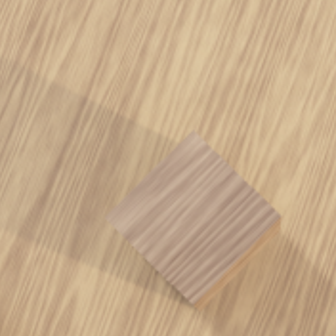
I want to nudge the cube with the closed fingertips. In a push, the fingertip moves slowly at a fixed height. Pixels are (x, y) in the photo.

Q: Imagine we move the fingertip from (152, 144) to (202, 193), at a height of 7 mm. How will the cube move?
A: It slides, and turns clockwise by about 35° (seen from above).
